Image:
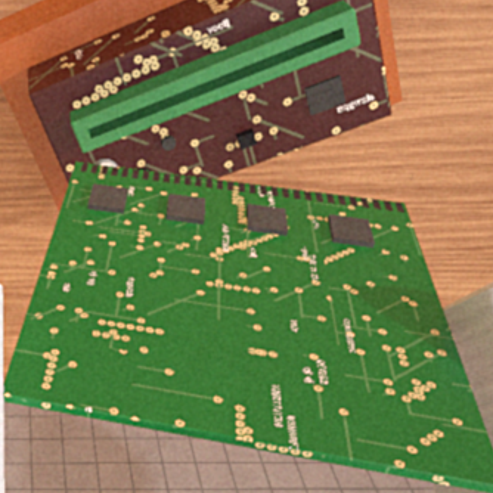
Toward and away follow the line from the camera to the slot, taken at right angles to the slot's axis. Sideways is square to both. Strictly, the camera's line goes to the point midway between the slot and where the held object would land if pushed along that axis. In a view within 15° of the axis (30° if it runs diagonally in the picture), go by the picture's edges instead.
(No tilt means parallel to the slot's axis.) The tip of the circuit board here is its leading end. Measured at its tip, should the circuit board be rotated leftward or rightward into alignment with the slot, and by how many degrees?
Leftward, 11°

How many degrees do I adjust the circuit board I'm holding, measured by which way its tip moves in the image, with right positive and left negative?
-11°

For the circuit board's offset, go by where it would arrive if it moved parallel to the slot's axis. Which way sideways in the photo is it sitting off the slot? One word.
left

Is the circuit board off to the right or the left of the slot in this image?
The left

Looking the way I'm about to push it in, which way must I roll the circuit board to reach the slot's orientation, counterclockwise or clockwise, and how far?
Counterclockwise, 26°.

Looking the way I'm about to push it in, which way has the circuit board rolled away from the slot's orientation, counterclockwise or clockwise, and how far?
Clockwise, 26°.

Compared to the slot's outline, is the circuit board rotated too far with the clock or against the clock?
with
